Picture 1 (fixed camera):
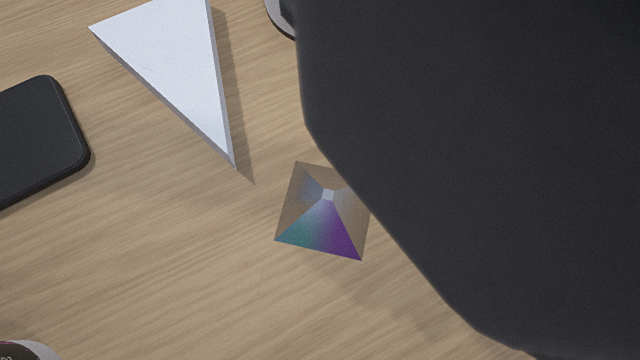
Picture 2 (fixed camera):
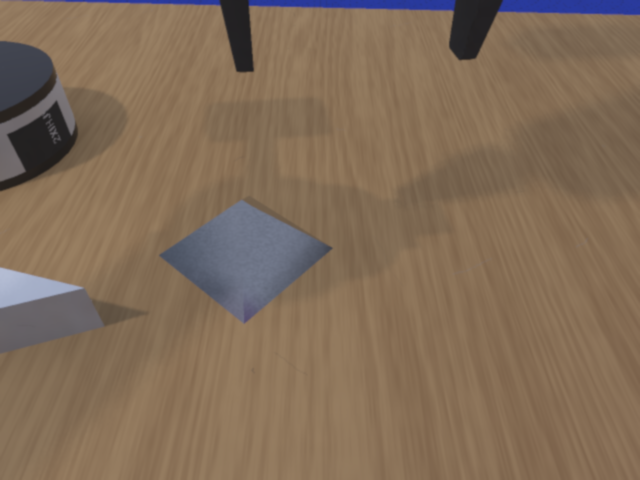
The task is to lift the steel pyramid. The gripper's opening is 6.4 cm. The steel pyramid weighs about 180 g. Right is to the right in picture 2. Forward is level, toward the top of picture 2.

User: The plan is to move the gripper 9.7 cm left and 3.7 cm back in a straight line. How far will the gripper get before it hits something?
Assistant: All the way
